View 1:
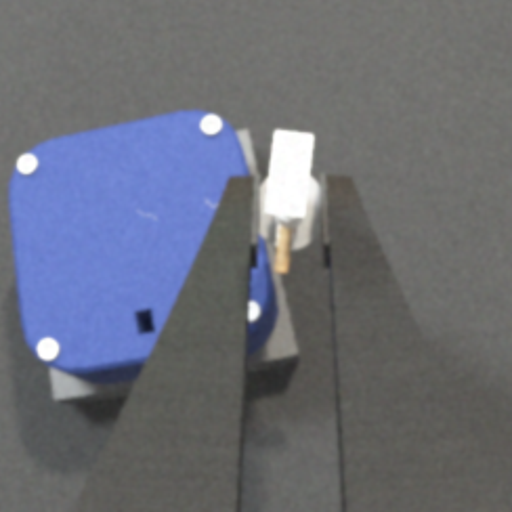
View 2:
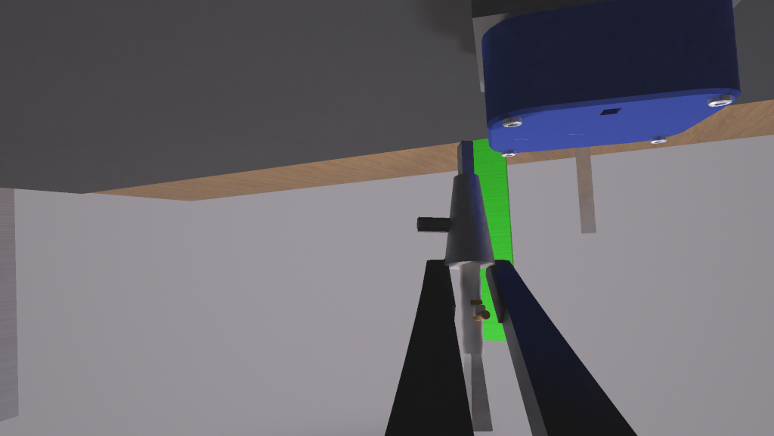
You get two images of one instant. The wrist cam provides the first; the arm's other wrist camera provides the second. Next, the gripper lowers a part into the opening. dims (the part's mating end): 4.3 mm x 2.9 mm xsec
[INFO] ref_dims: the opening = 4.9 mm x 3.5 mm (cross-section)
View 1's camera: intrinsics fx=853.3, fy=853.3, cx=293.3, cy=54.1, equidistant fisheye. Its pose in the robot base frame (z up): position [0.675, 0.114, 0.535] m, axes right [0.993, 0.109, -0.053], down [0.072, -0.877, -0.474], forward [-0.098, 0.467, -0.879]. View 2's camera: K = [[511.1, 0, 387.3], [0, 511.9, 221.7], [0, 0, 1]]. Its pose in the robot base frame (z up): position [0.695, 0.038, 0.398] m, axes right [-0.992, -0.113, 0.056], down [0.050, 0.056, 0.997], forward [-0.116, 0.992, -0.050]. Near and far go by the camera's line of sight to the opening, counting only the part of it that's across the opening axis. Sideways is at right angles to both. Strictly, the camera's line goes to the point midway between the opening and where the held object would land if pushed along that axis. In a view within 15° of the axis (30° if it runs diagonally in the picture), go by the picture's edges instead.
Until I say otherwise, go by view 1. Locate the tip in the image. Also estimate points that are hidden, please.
(289, 228)
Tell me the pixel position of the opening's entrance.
(144, 321)
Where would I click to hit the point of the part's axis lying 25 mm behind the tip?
(289, 213)
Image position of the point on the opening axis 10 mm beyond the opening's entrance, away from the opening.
(133, 311)
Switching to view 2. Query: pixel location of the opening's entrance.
(610, 111)
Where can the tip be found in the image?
(464, 143)
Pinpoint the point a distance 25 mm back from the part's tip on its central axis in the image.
(468, 242)
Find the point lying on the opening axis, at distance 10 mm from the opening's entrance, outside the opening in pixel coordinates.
(614, 158)
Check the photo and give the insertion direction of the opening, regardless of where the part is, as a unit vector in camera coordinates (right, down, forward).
[-0.06, -1.00, 0.05]
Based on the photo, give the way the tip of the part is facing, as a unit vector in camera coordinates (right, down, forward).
[0.00, -0.97, 0.24]
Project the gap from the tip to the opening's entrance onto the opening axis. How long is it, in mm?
1.6 mm
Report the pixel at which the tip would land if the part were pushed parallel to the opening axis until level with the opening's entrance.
(464, 137)
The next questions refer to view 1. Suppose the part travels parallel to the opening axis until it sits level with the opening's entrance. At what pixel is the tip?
(290, 231)
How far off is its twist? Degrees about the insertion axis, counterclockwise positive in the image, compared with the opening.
-19
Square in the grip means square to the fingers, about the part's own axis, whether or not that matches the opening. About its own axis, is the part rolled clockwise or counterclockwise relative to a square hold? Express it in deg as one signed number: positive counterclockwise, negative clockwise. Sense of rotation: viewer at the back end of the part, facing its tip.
-7
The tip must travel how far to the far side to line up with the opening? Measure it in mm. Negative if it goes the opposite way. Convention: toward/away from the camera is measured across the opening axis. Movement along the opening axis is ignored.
-1.3
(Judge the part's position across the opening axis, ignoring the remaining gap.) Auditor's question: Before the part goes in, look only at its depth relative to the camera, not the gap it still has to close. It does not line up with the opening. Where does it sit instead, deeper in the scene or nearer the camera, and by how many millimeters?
Deeper in the scene, 1.3 mm
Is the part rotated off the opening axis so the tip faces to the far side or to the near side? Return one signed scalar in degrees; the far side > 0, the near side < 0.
+11
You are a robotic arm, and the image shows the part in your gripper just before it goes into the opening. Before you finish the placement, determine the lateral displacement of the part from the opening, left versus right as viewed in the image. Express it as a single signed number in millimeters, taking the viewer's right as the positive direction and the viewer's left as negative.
+34.0 mm
